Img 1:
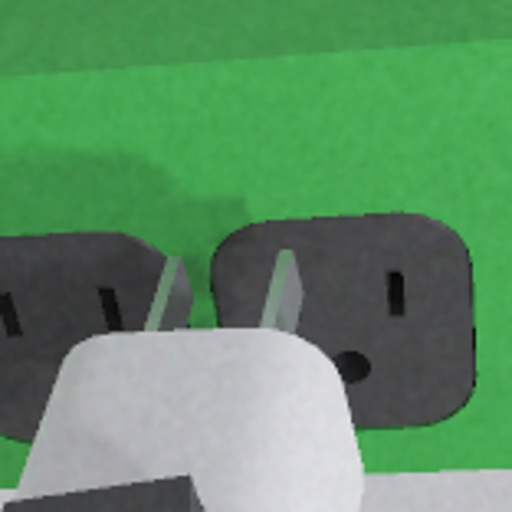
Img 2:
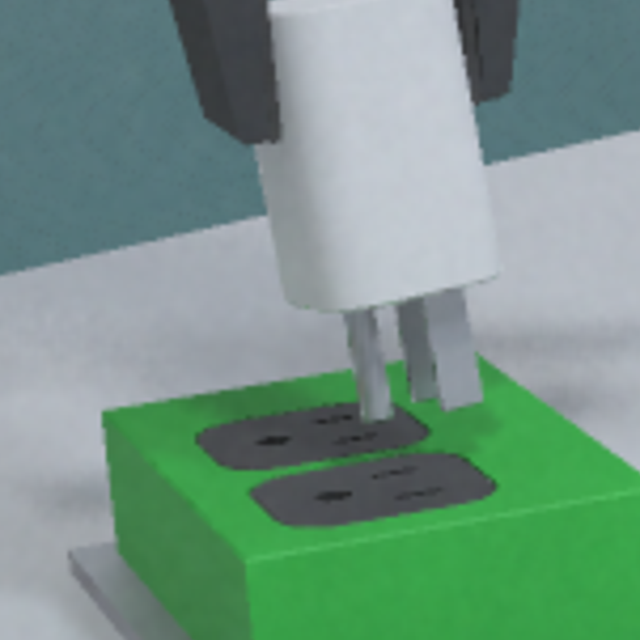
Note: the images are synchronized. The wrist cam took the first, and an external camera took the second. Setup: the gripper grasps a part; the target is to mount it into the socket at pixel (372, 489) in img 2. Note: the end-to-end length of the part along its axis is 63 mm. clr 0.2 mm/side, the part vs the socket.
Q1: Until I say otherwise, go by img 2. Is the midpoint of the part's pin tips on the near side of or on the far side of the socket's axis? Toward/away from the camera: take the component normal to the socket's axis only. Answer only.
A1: far side
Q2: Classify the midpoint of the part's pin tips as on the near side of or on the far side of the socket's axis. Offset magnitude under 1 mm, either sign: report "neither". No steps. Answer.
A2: far side
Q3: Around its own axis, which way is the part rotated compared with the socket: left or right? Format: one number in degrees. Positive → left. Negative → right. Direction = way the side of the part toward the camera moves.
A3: -4.5
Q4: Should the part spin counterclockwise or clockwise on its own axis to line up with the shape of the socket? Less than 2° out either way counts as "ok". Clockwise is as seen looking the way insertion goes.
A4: clockwise
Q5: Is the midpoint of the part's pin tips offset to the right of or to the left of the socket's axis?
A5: right
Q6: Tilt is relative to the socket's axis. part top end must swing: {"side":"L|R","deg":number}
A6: {"side":"R","deg":4.8}
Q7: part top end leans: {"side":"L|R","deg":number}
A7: {"side":"L","deg":4.8}
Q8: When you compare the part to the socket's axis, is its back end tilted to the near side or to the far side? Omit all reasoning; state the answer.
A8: far side
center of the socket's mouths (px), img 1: (345, 330)
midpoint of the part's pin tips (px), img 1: (246, 307)
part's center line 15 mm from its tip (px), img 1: (222, 401)
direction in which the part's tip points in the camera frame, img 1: [0.16, -0.75, 0.65]
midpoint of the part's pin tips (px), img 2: (415, 411)
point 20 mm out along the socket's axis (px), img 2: (359, 356)
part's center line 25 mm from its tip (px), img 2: (385, 246)
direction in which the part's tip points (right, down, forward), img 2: [0.17, 0.97, 0.16]
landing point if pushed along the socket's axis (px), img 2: (420, 460)
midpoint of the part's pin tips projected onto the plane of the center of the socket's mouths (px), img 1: (251, 266)
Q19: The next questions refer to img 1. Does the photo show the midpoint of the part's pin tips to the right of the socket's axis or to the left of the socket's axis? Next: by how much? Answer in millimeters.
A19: 12 mm left
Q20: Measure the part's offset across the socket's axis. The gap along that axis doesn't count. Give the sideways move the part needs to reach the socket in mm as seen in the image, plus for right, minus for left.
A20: +12 mm
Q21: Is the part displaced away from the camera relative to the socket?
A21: No
